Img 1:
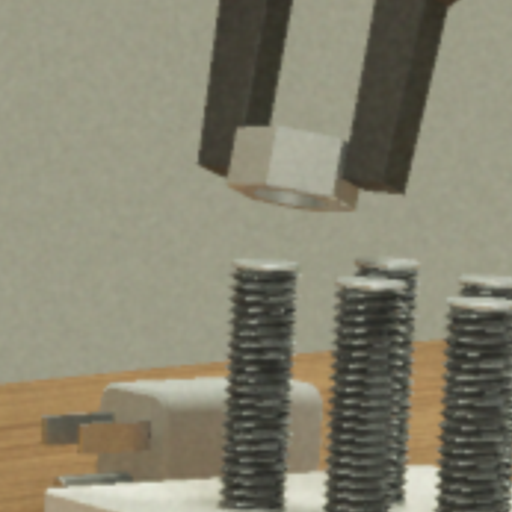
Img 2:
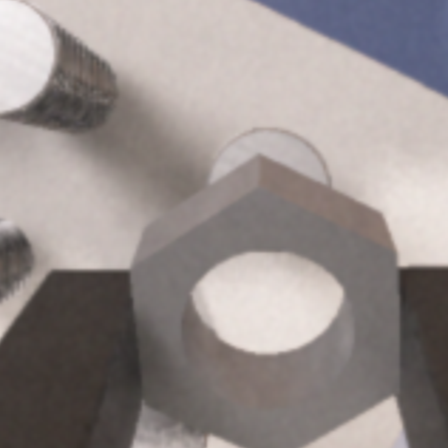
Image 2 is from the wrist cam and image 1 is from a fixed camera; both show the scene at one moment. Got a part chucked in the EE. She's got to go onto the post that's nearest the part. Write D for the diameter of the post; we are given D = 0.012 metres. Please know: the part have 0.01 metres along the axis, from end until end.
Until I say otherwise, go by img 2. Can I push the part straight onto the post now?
No. Swing the part's rear end 15° toward the top of the picture, pivoting on its leading end. Move the part 7.5 mm toward the top of the picture. Then guide it straight on.
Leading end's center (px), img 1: (291, 199)
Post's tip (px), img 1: (266, 262)
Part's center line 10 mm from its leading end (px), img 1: (301, 141)
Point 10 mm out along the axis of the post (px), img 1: (269, 202)
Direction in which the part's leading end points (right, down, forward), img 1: [-0.16, 0.97, -0.17]
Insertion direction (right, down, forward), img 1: [-0.06, 1.00, 0.07]
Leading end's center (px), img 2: (267, 283)
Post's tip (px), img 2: (268, 190)
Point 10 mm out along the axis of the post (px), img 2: (269, 191)
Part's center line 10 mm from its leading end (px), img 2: (268, 331)
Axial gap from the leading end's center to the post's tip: 10.3 mm
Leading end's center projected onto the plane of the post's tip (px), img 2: (266, 271)
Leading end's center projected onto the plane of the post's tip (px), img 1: (287, 259)
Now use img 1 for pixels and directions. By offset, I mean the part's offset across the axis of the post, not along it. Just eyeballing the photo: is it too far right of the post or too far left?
It's too far right.
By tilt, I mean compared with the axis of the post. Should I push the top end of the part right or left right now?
Left
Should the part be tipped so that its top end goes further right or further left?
left
